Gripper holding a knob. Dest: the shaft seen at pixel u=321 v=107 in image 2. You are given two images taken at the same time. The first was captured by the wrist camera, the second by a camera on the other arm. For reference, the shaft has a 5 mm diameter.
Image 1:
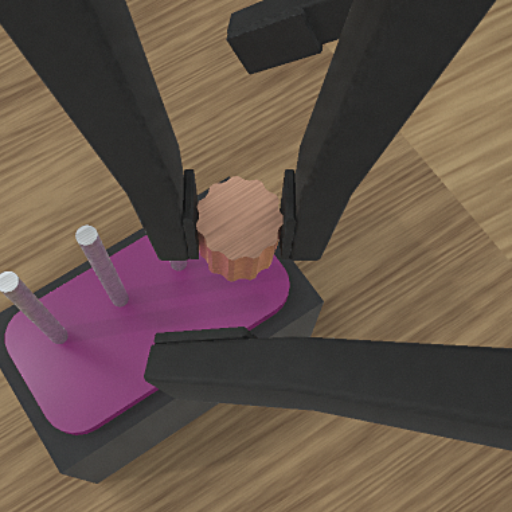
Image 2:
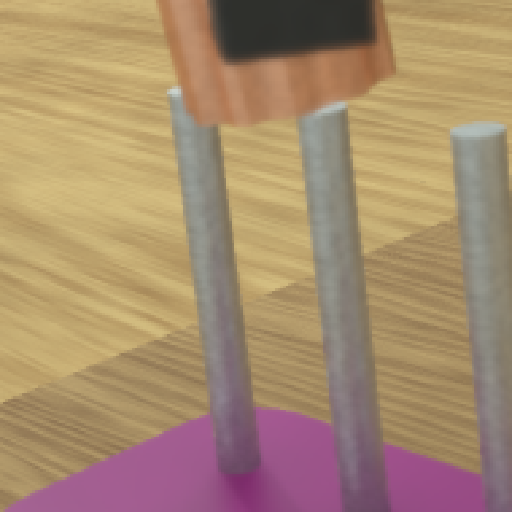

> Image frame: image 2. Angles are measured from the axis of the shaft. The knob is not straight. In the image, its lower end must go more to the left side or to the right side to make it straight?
left
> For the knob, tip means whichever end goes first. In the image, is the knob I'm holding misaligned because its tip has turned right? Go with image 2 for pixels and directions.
Yes
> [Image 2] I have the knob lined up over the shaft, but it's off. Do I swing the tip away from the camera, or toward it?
Toward the camera.
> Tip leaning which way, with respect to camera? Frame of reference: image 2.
Away from the camera.
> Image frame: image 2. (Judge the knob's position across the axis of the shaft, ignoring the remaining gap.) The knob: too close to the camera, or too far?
Too close
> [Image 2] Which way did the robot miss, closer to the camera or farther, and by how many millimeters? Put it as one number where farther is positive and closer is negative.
-35.6 mm
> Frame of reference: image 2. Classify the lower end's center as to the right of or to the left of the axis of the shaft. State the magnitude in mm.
Left, 2.3 mm
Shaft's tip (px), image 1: [86, 235]
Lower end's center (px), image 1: [237, 244]
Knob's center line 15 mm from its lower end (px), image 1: [239, 220]
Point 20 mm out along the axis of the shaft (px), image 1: [63, 192]
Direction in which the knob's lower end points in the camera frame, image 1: [-0.02, 0.18, 0.98]
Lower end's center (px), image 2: [292, 88]
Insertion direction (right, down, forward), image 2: [0.11, 0.97, 0.23]
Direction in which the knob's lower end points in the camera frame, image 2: [0.23, 0.94, 0.27]
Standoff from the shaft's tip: 10.2 mm
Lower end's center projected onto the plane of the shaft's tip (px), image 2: [307, 215]
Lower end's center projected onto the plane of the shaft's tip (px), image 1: [237, 262]
